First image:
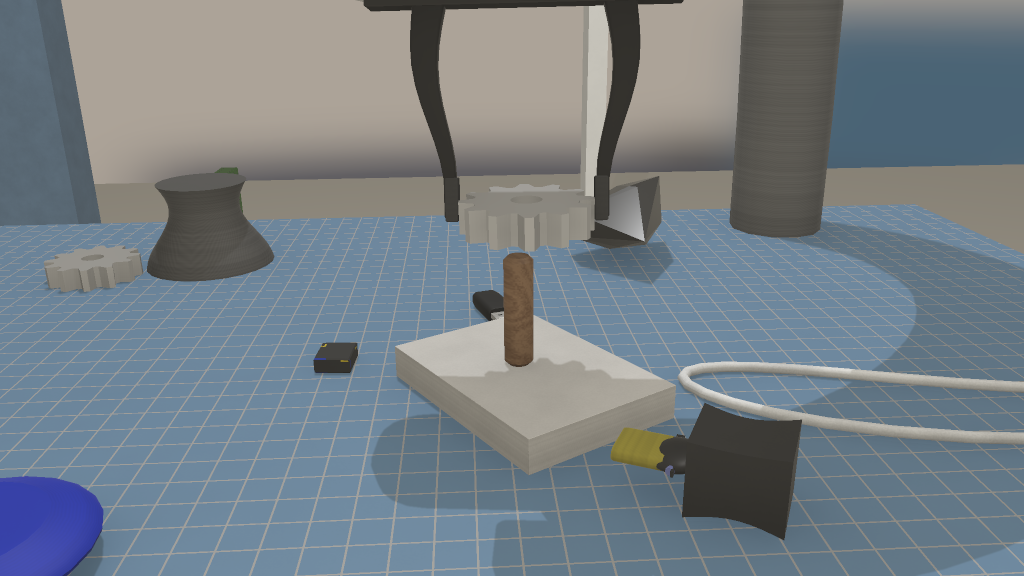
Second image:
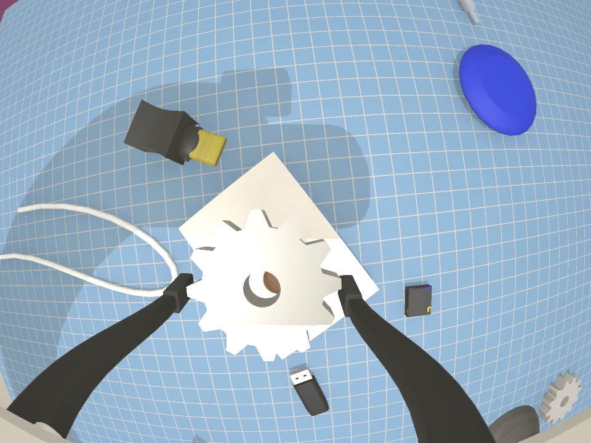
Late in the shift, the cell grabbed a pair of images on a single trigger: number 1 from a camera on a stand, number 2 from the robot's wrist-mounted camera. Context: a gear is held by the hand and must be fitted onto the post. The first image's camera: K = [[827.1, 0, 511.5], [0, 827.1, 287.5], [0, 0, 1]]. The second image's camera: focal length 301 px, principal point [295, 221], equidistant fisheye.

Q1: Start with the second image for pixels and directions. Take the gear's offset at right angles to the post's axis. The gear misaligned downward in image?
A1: No

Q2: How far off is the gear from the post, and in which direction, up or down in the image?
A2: 1.7 mm up

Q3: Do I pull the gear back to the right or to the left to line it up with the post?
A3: right

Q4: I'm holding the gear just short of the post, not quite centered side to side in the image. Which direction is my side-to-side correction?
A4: Rightward.

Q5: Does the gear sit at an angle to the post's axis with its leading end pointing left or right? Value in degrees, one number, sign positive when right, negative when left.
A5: -1

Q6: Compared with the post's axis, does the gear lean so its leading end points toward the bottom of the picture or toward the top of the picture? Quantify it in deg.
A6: down, 1 deg
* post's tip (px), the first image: [518, 255]
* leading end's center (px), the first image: [527, 230]
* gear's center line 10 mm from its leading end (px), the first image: [526, 208]
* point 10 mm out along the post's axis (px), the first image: [518, 233]
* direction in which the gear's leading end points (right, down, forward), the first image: [0.03, 0.94, 0.35]
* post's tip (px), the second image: [277, 280]
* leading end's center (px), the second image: [265, 282]
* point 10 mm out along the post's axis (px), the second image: [275, 285]
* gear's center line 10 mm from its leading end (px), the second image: [262, 287]
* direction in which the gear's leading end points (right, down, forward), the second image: [0.00, 0.01, 1.00]
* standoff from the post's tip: 11.8 mm
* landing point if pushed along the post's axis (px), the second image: [268, 276]
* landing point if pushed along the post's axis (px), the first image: [527, 256]
